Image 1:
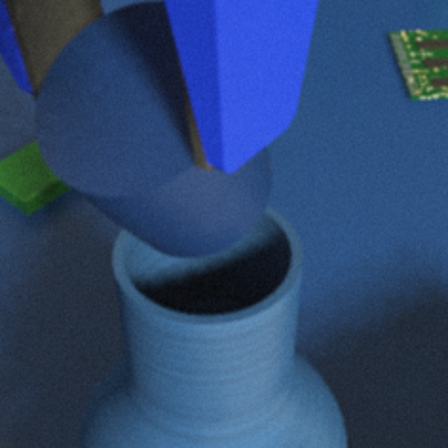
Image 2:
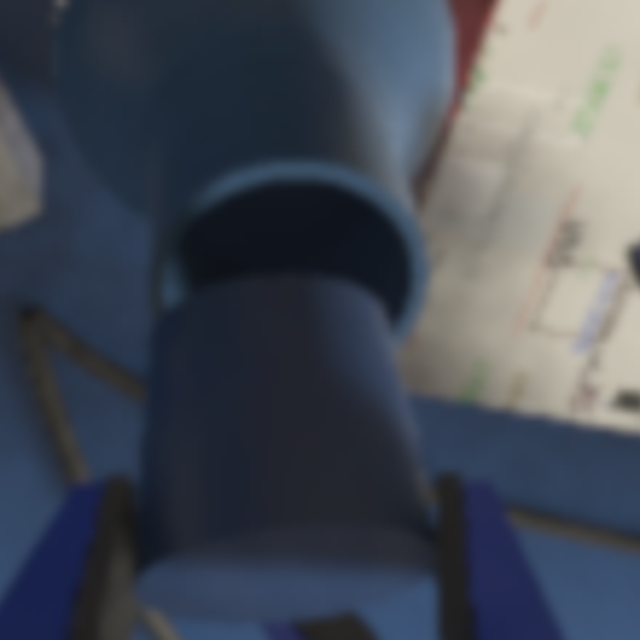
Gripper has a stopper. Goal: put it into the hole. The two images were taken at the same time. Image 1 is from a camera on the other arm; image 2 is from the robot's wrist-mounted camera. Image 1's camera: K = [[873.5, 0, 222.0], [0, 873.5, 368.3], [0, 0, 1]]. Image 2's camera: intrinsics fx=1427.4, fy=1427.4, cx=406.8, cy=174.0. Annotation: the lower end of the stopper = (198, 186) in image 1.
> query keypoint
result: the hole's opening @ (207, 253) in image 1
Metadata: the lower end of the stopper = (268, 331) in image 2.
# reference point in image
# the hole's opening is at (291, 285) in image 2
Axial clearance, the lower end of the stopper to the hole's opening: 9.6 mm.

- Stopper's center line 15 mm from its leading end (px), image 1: (157, 129)
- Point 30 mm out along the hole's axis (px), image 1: (202, 65)
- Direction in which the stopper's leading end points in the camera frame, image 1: [0.31, 0.27, 0.91]
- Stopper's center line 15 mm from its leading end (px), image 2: (282, 491)
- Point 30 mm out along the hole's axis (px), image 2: (323, 498)
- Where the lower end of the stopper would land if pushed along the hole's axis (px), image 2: (261, 273)
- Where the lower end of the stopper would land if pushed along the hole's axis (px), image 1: (200, 238)

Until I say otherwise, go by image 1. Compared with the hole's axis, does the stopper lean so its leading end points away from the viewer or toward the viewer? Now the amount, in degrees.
21 degrees away

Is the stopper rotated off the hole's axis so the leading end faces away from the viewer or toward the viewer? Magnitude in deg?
21 degrees away

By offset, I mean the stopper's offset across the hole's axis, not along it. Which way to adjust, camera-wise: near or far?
Near.

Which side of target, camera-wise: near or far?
Far.

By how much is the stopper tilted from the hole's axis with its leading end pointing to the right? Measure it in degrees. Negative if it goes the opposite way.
18

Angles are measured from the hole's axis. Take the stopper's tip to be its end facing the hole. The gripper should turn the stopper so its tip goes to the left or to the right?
So the tip goes to the left.
